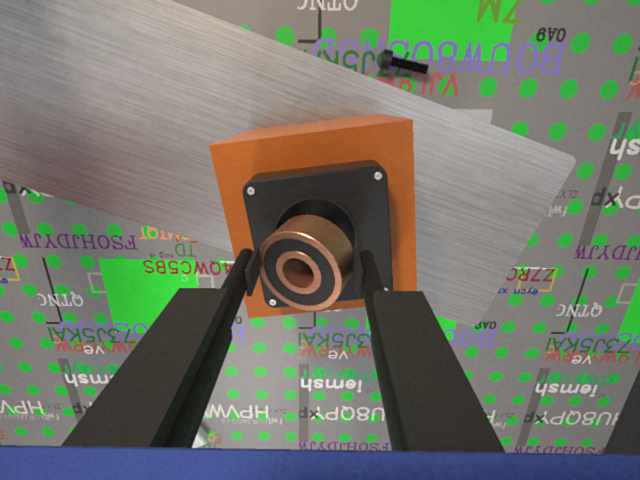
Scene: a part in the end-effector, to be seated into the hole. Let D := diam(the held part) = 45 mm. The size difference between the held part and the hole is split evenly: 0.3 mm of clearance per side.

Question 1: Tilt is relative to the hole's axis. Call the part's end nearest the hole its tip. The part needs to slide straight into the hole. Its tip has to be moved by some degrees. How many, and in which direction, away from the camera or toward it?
9 degrees, away from the camera.
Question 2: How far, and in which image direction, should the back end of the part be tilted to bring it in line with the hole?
22° to the right
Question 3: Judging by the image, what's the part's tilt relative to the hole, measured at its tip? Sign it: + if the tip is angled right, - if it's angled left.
22°
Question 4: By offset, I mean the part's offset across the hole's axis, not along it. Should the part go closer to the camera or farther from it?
Closer
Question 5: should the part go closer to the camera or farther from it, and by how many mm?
closer to the camera, 2.4 mm
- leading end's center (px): [314, 253]
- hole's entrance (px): [314, 238]
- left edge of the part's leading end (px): [276, 243]
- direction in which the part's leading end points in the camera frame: [0.38, -0.45, 0.81]
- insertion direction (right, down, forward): [0.01, -0.36, 0.93]
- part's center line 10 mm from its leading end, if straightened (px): [313, 261]
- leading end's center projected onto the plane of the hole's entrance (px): [314, 242]
